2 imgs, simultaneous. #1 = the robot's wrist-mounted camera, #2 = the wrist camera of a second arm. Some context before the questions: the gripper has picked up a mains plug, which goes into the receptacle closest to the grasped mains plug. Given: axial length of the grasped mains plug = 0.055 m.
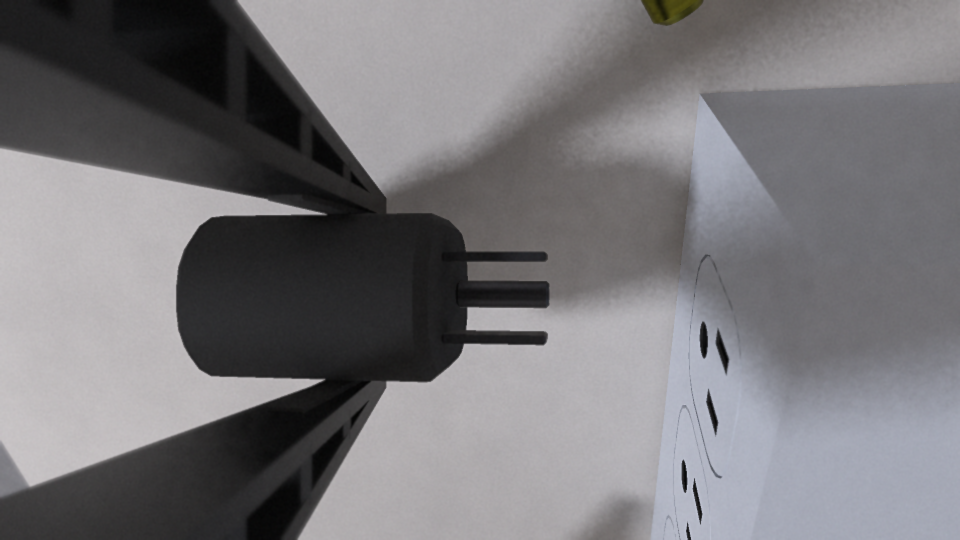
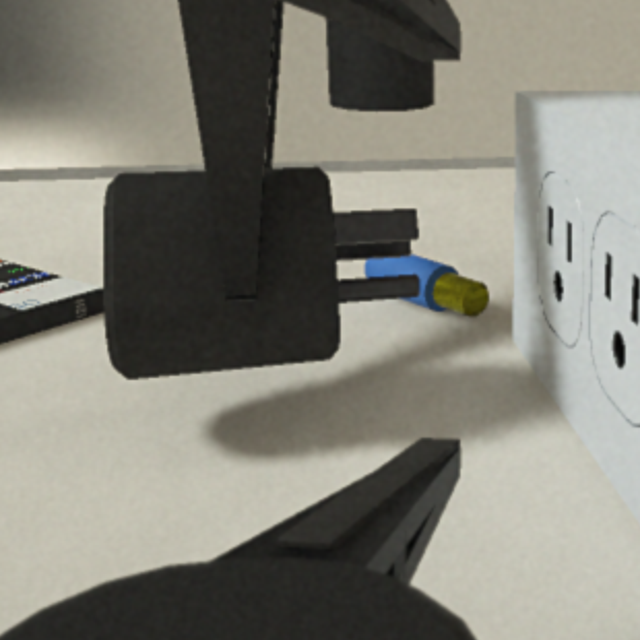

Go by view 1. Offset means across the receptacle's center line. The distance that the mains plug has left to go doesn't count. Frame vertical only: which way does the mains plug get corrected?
Toward the bottom
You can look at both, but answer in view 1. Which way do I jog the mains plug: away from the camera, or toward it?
away
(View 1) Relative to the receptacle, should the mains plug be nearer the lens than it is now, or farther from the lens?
Farther
